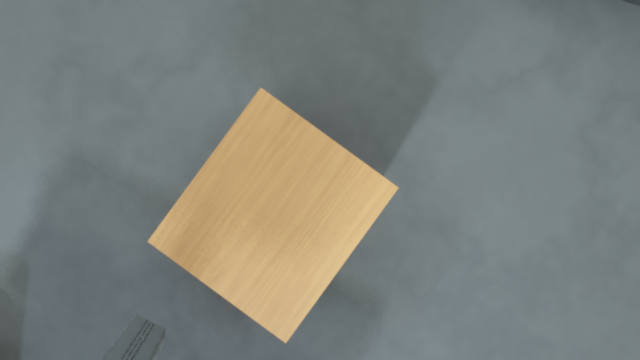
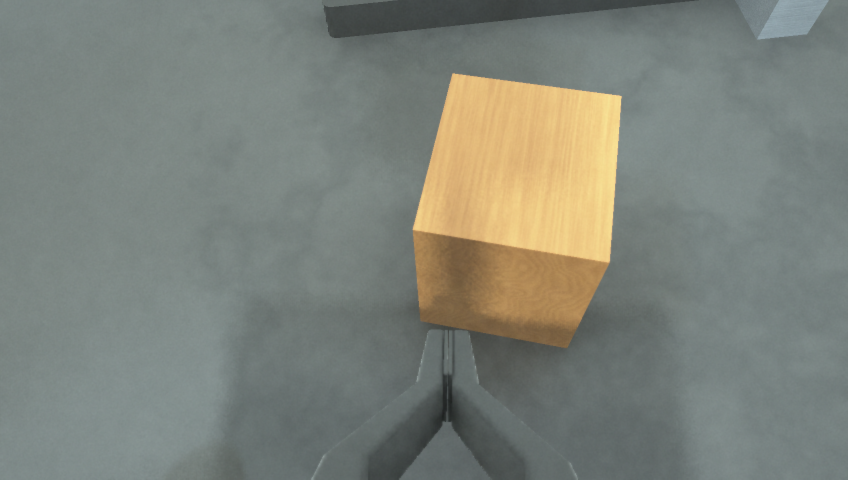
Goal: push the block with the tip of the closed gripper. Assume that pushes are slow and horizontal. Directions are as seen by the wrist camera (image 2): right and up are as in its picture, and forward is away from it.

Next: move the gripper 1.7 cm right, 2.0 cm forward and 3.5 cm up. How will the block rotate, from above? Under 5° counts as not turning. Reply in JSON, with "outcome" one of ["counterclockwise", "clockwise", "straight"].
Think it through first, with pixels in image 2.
The push goes from [448, 352] to [500, 228].
In image 2, it goes mostly up.
The center of mass is at [512, 217]. Projected to the push's height, it's at [517, 188].
The push's line passes through the center of mass.
Pushing up, through the center of mass, slides it with almost no turn.
Answer: {"outcome": "straight"}

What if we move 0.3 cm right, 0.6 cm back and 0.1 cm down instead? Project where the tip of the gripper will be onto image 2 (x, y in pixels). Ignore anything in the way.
[460, 359]

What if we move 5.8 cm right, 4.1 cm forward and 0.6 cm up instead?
[612, 312]

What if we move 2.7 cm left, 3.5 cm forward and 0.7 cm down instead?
[362, 353]

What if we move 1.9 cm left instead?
[379, 352]

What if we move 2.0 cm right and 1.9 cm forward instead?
[511, 341]

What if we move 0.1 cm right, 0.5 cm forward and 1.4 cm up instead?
[451, 300]
